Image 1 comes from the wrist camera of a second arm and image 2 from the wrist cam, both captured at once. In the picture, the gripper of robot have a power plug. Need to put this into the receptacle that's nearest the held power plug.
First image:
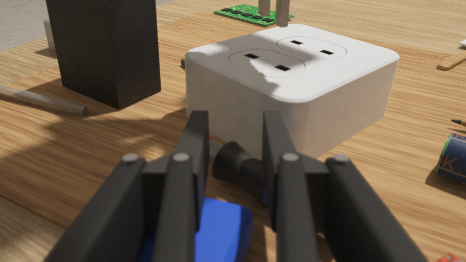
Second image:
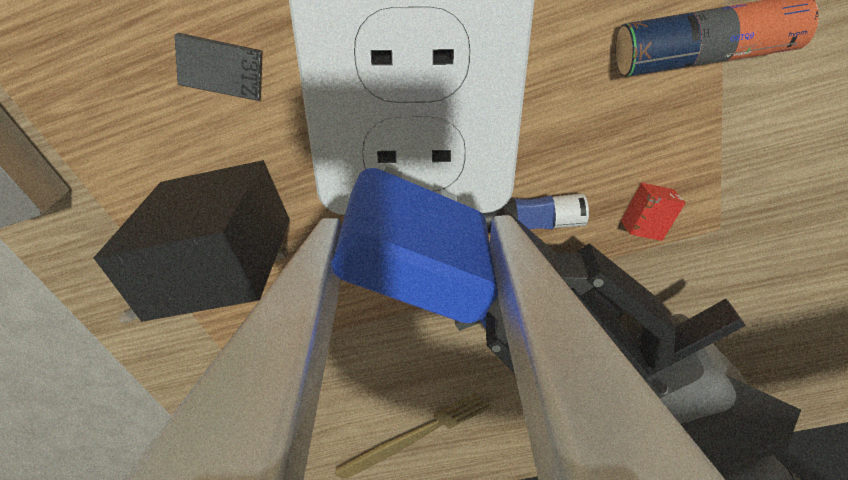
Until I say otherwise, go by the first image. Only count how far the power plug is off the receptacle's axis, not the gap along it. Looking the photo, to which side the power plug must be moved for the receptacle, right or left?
Left
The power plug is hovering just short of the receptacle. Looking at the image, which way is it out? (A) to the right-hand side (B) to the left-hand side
A
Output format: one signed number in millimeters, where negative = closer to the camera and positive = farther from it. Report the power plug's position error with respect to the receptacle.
-1.9
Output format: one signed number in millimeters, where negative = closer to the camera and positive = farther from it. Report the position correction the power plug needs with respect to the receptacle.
1.9
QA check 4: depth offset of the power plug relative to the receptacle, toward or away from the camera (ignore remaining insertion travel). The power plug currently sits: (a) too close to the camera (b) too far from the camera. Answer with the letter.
a
